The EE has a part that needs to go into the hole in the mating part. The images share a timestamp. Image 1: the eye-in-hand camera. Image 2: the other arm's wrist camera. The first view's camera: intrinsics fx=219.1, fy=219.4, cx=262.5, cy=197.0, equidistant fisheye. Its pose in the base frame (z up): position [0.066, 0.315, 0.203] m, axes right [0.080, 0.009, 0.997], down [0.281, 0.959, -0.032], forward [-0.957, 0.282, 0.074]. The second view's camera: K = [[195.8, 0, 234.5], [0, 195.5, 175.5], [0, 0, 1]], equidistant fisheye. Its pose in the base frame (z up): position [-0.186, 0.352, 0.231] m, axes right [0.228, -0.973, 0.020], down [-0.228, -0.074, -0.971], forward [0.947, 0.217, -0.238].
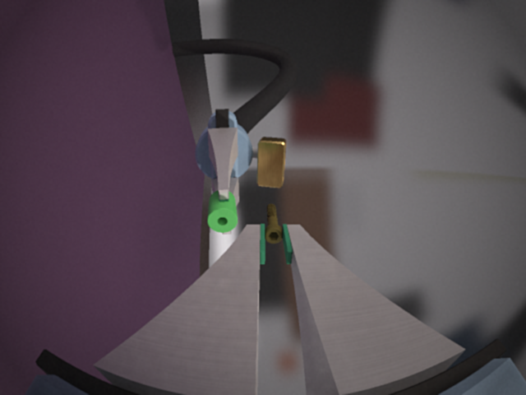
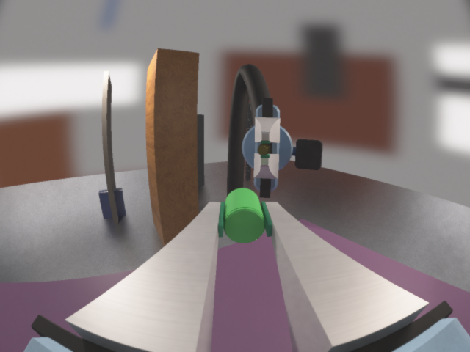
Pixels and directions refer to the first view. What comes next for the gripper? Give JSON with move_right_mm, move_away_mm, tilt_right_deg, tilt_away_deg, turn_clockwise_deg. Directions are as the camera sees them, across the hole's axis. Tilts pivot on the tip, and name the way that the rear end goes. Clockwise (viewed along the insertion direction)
{"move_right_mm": -33.9, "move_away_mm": 7.4, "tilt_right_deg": 8, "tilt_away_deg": 12, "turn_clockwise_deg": 0}
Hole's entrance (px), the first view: (222, 221)
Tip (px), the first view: (271, 207)
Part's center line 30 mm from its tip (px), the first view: (273, 228)
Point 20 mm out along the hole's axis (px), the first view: (223, 240)
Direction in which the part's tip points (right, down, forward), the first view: [0.00, -0.33, 0.94]
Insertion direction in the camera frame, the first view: [-0.16, -0.50, 0.85]
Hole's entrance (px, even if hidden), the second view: (242, 203)
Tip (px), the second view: (262, 150)
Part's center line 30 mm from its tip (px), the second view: (263, 149)
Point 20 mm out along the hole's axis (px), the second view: (241, 190)
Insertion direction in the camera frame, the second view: [0.01, 0.32, -0.95]
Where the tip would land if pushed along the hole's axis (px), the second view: (263, 151)
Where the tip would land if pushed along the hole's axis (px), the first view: (269, 204)

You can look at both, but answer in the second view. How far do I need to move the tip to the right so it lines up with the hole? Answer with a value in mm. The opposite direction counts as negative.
-20.7

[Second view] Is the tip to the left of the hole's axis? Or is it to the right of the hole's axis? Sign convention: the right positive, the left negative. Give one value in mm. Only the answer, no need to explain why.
20.7
